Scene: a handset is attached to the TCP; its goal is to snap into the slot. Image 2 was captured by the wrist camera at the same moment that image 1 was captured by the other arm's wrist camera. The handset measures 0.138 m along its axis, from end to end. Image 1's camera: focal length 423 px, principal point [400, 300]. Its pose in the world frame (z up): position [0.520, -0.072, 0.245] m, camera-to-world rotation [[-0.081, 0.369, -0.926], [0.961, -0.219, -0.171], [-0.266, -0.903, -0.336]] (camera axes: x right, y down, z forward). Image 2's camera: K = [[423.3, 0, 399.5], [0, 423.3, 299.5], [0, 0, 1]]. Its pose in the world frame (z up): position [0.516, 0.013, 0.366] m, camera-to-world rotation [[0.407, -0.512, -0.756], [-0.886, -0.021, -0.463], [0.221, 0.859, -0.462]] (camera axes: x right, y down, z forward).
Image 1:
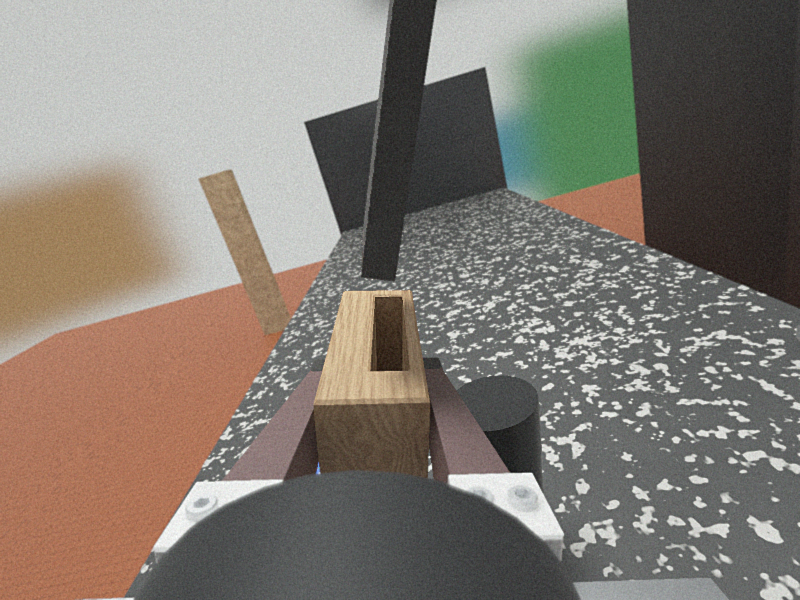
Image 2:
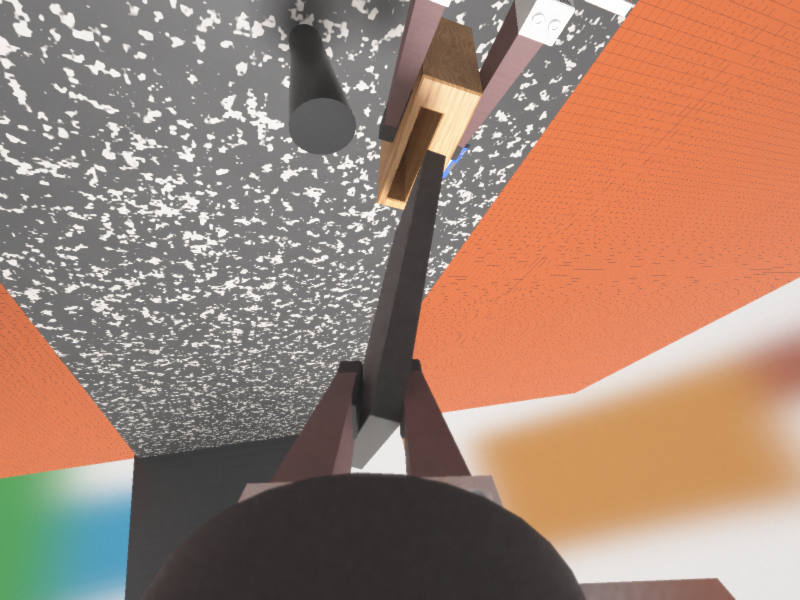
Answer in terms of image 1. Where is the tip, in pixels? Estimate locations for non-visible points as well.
[376, 251]
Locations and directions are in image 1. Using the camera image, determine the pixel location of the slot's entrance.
[389, 325]
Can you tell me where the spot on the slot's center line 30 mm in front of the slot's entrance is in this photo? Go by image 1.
[387, 249]
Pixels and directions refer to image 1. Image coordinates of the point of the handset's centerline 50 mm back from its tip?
[395, 102]
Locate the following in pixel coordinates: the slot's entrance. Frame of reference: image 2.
[412, 160]
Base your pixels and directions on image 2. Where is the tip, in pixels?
[417, 198]
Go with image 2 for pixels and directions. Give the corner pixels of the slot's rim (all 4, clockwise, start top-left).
[420, 107], [443, 114], [404, 202], [386, 198]
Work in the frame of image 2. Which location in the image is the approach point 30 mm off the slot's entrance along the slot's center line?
[411, 195]
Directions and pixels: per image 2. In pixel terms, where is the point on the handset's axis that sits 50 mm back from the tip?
[403, 265]
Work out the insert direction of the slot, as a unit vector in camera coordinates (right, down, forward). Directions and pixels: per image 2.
[0.02, -0.82, 0.57]
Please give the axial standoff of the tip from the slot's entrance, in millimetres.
28.4 mm
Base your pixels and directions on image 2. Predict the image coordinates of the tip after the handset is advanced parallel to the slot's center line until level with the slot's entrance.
[417, 165]
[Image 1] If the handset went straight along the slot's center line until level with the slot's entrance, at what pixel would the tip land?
[377, 322]
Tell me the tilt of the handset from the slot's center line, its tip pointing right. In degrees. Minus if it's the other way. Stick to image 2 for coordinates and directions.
8.2
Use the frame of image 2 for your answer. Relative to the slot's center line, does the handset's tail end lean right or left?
Left
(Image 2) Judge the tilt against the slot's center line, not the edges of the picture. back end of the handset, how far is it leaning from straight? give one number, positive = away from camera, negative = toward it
-2.5°
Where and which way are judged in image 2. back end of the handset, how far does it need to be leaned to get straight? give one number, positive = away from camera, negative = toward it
+2.5°
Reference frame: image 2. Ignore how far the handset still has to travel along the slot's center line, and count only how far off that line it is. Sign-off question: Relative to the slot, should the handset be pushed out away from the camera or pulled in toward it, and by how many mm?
In toward the camera, 3.9 mm
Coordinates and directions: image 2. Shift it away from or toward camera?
Toward
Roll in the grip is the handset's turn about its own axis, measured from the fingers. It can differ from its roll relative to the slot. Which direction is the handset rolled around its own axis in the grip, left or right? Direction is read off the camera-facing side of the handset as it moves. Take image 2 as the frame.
Right
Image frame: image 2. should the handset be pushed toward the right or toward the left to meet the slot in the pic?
toward the left
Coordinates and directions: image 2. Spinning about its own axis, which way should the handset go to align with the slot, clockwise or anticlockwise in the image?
It should go clockwise.
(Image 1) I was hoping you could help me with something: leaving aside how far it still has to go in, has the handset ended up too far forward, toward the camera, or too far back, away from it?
back
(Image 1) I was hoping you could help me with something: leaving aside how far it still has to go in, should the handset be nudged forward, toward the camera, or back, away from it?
forward
